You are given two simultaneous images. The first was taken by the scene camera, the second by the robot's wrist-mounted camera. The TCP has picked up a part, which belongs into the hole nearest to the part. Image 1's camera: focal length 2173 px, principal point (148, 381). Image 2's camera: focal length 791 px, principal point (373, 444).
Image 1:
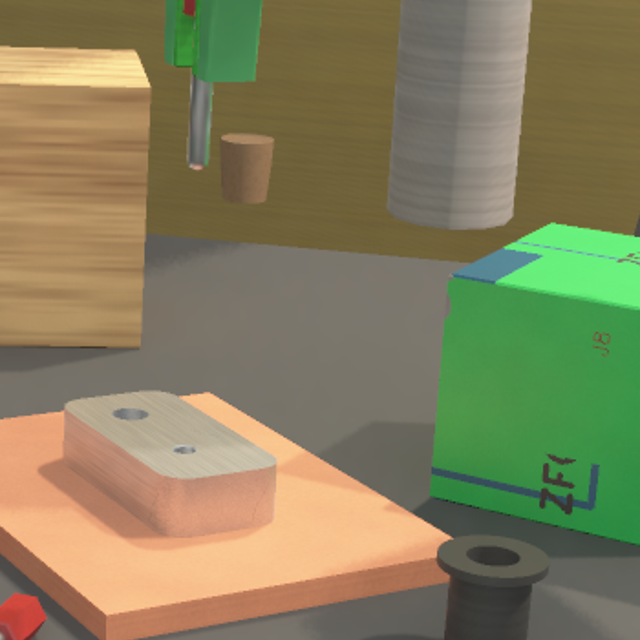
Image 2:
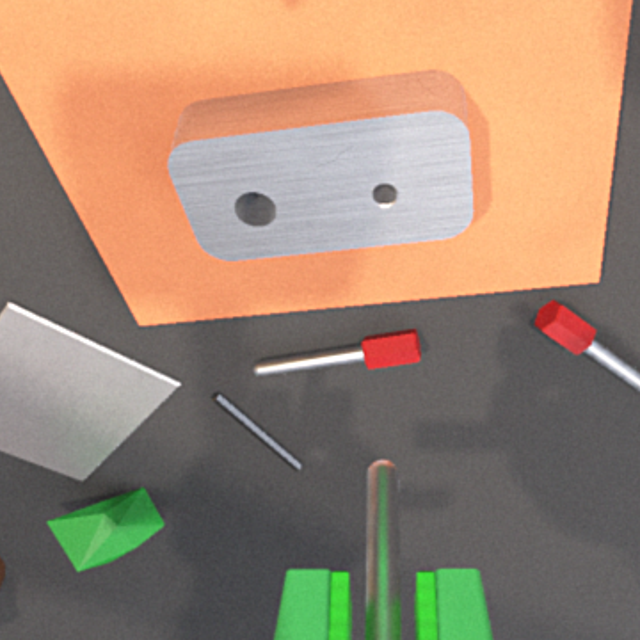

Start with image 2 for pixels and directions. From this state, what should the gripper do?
It's lined up and straight, so push it straight in.
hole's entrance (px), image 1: (184, 449)
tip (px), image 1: (197, 169)
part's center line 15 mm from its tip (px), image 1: (200, 102)
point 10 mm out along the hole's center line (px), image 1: (186, 408)
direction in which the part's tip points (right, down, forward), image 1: [-0.05, 0.95, 0.31]
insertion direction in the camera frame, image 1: [-0.04, 0.95, 0.30]
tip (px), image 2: (382, 462)
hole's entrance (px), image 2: (384, 195)
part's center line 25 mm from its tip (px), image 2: (383, 613)
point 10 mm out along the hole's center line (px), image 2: (384, 227)
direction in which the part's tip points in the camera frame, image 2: [0.00, -0.81, 0.58]
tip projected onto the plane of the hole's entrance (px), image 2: (384, 195)
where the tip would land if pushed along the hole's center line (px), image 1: (184, 449)

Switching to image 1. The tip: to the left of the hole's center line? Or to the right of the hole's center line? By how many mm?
0.0 mm
